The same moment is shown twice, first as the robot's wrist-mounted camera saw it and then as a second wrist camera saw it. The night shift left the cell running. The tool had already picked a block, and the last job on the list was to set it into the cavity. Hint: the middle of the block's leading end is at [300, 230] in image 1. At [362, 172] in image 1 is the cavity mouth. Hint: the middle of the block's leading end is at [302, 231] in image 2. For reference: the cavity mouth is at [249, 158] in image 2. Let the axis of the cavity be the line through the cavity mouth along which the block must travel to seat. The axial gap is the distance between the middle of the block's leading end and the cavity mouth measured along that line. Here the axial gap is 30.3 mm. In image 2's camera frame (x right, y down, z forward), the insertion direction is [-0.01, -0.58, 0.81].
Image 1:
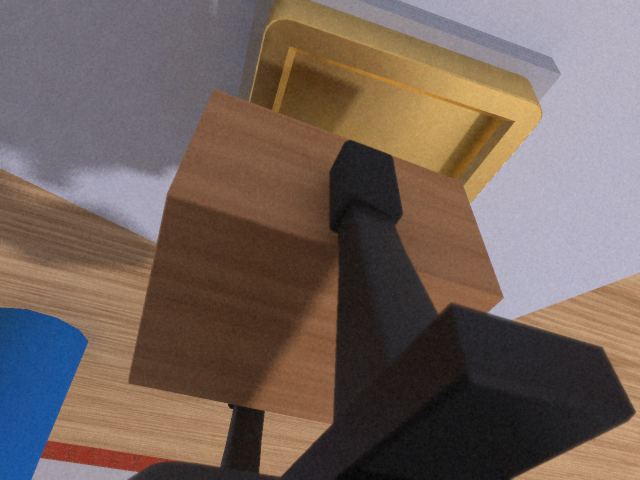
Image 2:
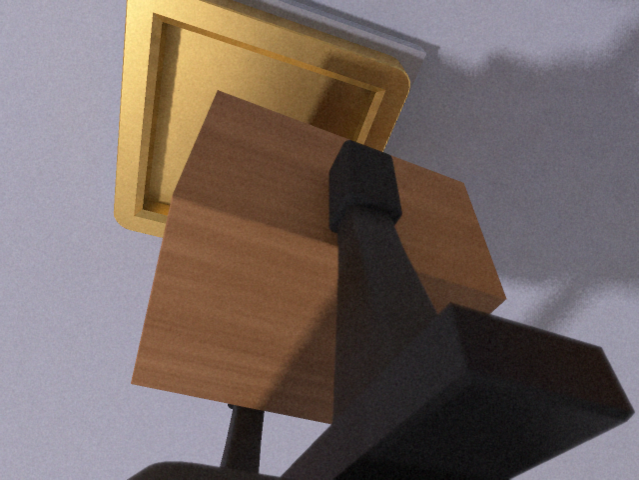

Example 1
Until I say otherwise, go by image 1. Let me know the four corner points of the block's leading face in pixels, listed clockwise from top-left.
[214, 87], [461, 181], [354, 320], [168, 270]
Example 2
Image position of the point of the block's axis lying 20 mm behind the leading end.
[295, 288]
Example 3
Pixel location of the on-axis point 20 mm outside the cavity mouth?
[362, 220]
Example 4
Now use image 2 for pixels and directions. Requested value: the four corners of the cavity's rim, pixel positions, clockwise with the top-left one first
[160, 23], [376, 94], [313, 255], [140, 212]
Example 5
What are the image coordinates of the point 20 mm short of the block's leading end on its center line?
[298, 289]
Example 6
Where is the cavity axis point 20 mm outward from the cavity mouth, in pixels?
[240, 190]
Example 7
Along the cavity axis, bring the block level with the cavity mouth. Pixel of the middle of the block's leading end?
[304, 176]
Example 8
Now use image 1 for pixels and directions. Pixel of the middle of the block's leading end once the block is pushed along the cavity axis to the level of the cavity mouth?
[308, 154]
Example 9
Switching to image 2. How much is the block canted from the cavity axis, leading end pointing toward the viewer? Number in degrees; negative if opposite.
8
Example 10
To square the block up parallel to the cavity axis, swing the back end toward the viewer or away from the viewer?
Toward
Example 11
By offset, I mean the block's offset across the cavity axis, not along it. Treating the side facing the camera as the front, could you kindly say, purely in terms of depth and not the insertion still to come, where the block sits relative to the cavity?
Behind it
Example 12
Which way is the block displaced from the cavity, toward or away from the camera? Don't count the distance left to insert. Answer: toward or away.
away
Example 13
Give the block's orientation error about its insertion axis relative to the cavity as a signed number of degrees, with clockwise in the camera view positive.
4°
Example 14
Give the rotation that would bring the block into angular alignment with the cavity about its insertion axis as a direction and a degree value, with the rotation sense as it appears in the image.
anticlockwise 4 deg
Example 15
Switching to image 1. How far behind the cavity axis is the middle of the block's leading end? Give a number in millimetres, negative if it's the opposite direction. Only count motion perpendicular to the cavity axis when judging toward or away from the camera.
-6.3
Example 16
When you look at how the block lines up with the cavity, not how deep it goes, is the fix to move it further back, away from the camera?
Yes
